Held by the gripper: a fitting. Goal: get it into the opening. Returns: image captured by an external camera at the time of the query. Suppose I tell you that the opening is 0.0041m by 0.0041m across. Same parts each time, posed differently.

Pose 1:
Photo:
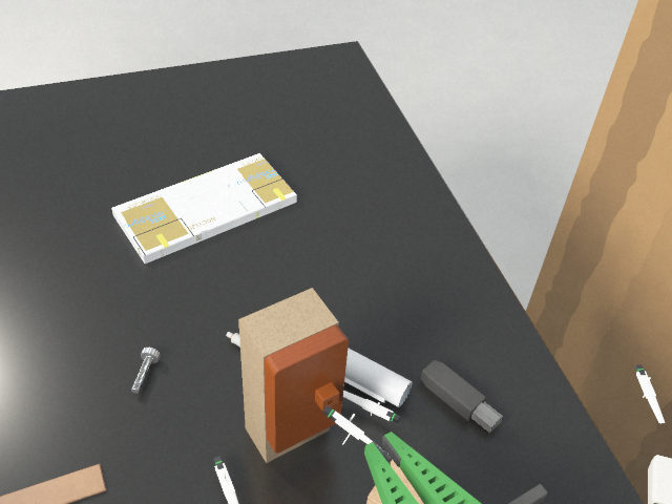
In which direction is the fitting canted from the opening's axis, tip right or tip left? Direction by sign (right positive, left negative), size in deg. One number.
-19

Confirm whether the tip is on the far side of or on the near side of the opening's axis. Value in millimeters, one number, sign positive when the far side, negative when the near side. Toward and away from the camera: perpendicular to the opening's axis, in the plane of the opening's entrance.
-4.2
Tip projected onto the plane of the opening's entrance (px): (321, 404)
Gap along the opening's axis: 3.2 mm

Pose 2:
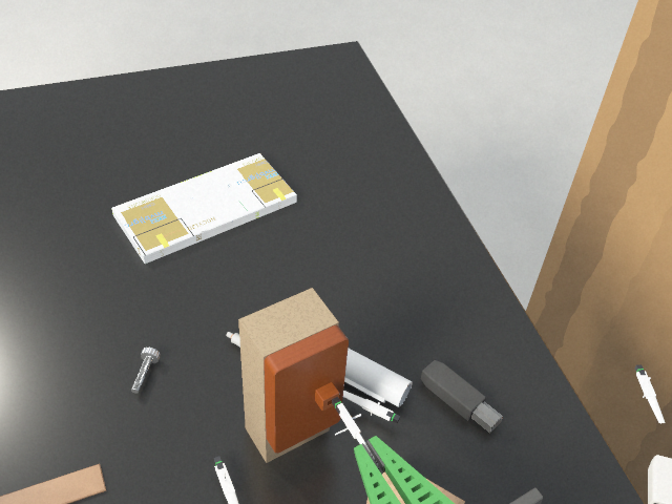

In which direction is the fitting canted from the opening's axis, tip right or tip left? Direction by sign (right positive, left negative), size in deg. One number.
+2

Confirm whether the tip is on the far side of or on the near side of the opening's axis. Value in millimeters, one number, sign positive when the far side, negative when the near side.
-6.0
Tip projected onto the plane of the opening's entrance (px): (331, 395)
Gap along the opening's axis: 2.9 mm

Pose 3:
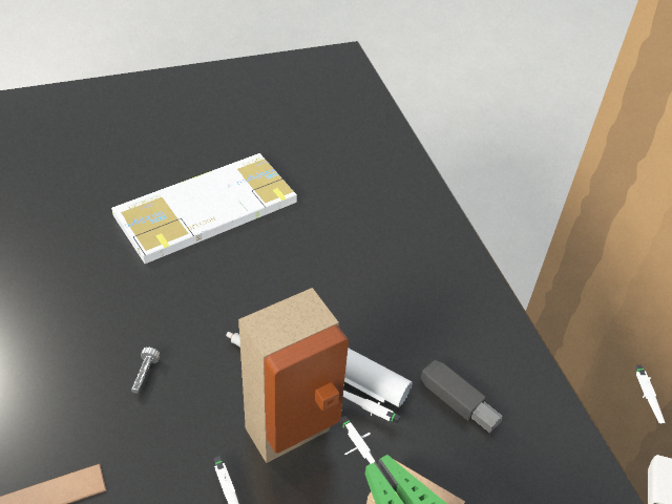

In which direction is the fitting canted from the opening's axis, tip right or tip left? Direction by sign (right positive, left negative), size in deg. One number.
0

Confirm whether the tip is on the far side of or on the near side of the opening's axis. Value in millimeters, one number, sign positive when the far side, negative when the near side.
0.0
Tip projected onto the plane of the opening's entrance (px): (331, 402)
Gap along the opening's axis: 11.7 mm

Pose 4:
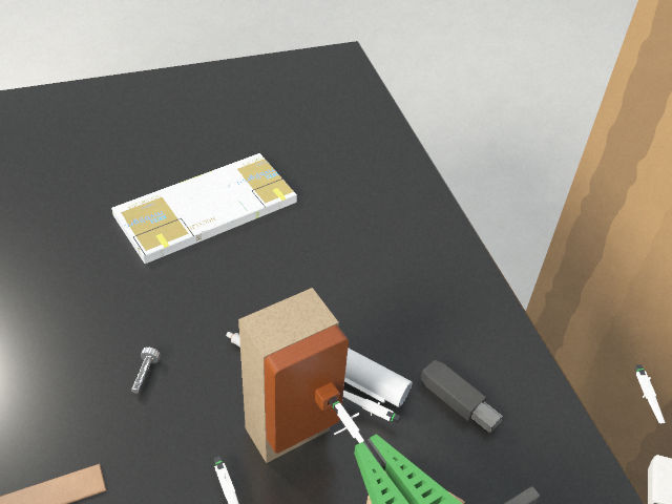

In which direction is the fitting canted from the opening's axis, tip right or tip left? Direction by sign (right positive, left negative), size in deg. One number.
0

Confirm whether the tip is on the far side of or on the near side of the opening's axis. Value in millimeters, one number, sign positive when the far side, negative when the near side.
-3.2
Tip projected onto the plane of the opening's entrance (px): (331, 398)
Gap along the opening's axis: 0.7 mm
